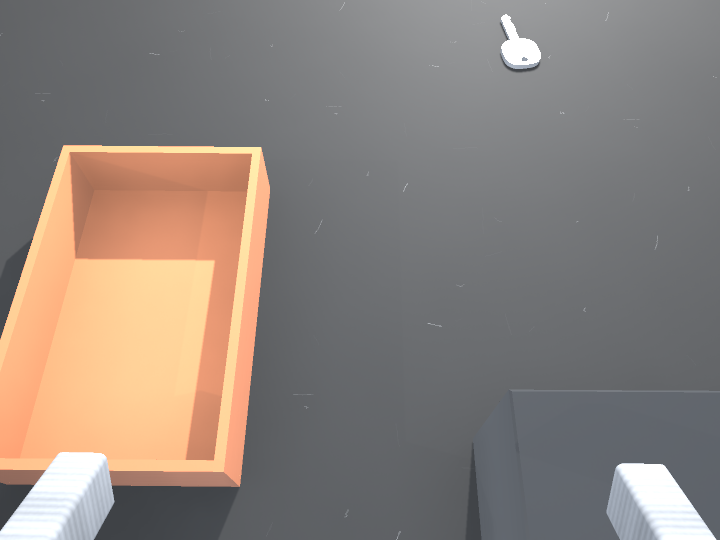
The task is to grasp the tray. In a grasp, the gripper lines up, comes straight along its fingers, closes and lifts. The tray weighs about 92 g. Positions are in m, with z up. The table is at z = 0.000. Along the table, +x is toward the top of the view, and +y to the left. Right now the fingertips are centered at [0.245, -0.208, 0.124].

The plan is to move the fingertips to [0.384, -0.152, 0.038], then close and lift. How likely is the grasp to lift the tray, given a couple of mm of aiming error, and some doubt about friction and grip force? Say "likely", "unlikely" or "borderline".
borderline

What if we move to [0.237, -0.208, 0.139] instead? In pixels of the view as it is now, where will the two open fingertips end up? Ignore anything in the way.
[72, 511] and [650, 523]
